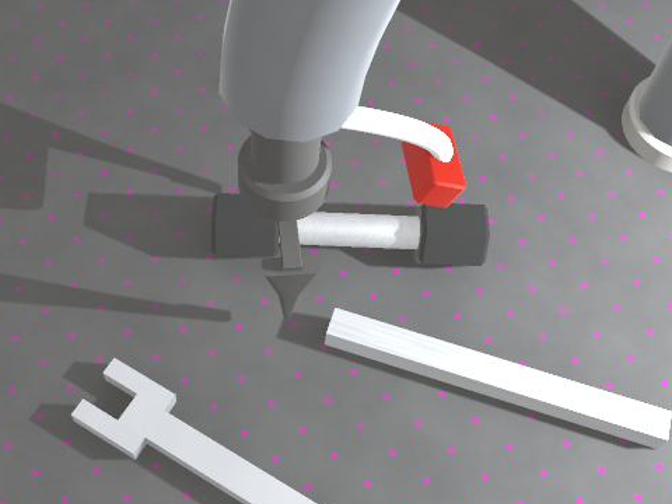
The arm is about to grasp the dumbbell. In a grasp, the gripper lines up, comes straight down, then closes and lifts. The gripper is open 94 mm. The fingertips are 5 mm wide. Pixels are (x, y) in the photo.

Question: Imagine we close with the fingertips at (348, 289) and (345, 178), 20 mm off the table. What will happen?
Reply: It's held firmly, and lifts cleanly.
